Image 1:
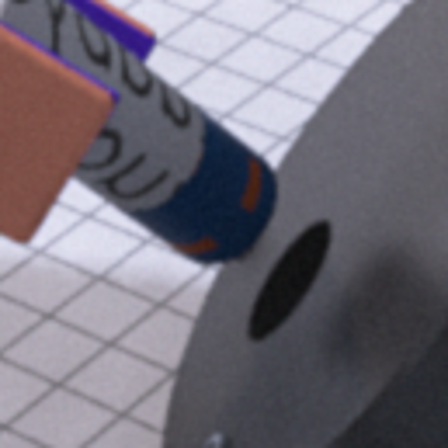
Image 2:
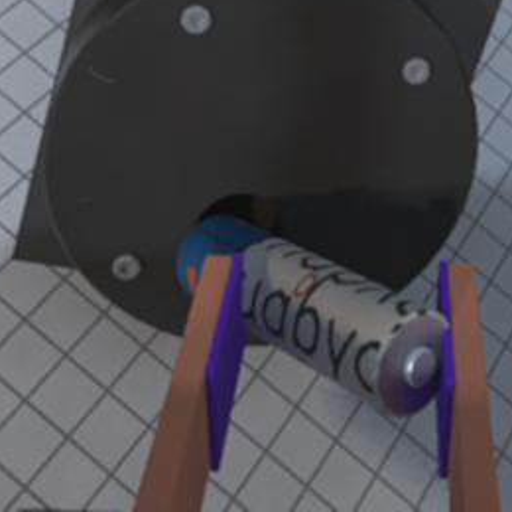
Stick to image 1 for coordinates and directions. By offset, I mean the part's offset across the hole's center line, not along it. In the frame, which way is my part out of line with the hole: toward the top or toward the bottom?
top
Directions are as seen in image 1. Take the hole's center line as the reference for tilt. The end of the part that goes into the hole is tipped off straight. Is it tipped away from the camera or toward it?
away
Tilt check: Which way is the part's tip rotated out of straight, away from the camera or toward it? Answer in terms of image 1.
The tip is rotated 31° away from the camera.
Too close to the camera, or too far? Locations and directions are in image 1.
Too far.
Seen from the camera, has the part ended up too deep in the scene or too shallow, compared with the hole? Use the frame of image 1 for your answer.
Too deep
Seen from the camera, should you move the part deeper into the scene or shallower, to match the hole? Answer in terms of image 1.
Shallower
